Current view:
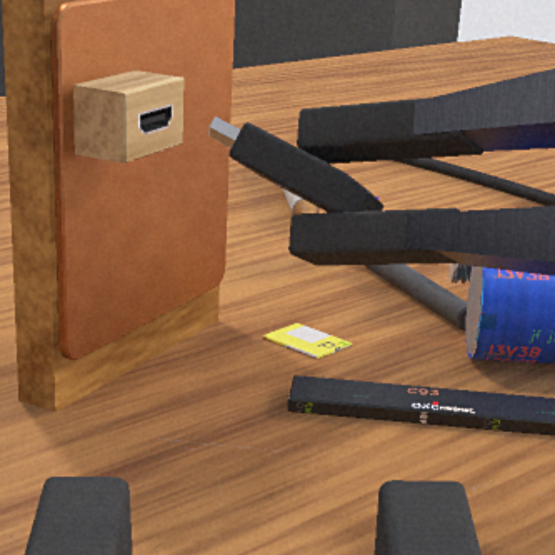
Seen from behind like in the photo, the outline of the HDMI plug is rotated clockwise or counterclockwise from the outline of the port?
clockwise

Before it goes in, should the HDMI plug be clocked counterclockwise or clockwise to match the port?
counterclockwise

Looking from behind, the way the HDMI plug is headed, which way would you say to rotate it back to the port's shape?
Counterclockwise.

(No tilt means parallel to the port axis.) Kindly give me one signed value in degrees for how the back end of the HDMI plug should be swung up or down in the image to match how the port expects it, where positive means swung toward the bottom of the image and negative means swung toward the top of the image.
-16°

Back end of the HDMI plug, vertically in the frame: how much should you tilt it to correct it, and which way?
16°, up

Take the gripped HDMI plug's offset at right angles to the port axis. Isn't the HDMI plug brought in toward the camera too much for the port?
Yes

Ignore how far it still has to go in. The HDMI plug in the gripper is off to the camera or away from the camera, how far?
To the camera, 5.7 mm.
